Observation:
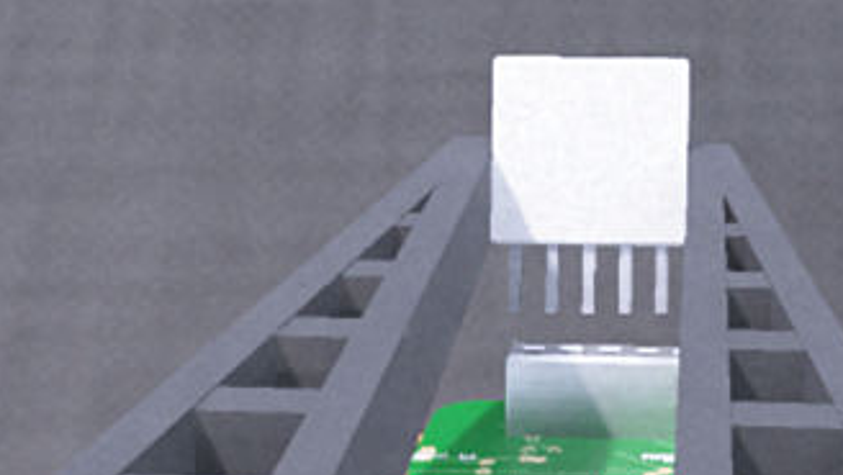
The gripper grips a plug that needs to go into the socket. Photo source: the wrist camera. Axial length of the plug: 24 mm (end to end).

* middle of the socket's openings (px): (609, 351)
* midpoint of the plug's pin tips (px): (588, 312)
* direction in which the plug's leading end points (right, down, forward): [-0.01, 0.99, -0.10]
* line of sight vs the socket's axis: 74°
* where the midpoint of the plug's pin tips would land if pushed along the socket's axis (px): (588, 328)
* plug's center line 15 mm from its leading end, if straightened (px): (591, 159)
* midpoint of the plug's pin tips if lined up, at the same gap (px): (609, 334)
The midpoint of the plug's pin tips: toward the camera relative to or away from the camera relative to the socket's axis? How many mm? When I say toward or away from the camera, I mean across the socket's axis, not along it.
7.6 mm away
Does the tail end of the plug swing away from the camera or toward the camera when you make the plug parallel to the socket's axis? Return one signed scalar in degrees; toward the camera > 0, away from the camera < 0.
13
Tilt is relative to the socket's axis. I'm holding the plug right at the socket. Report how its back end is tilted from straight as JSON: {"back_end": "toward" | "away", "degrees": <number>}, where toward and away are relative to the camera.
{"back_end": "away", "degrees": 13}
